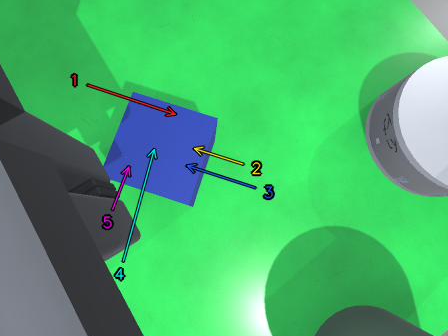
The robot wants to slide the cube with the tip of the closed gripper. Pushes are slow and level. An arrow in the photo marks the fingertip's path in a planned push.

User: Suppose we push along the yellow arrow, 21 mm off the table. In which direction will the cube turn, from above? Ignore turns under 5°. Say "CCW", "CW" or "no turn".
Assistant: CCW
